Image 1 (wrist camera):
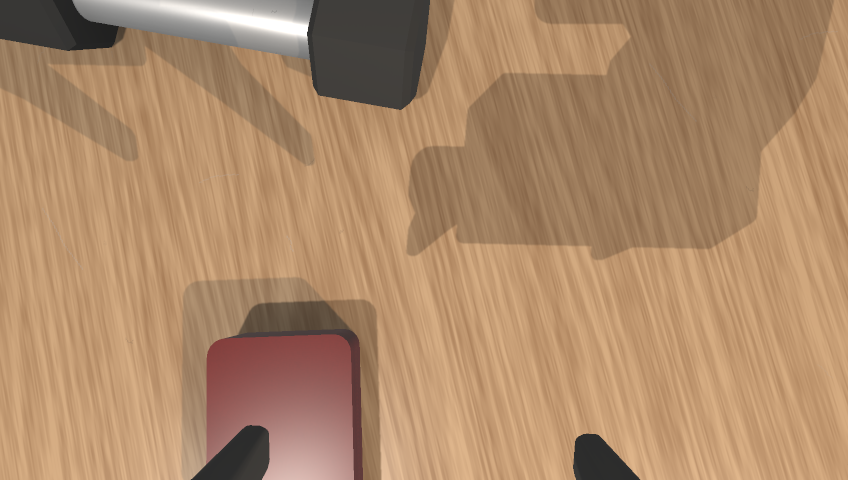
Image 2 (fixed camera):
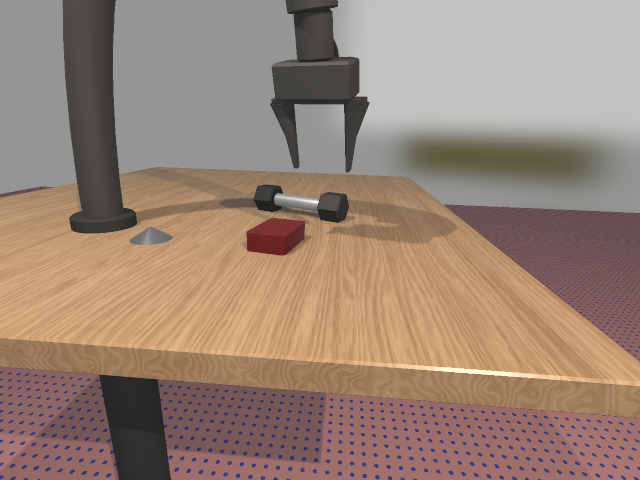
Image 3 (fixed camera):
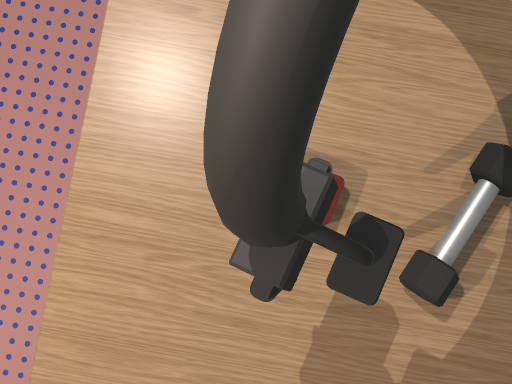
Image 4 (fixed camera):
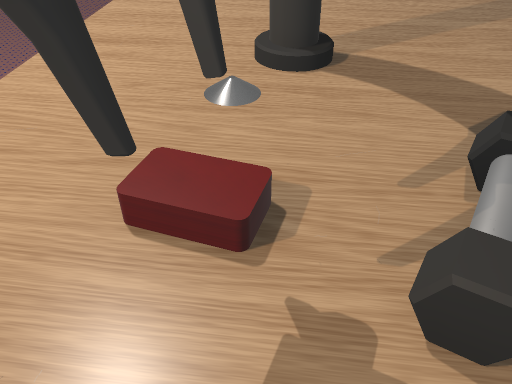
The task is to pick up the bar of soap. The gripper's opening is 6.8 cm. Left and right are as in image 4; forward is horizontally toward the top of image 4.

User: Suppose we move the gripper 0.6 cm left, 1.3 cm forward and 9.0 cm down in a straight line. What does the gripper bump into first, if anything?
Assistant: The bar of soap
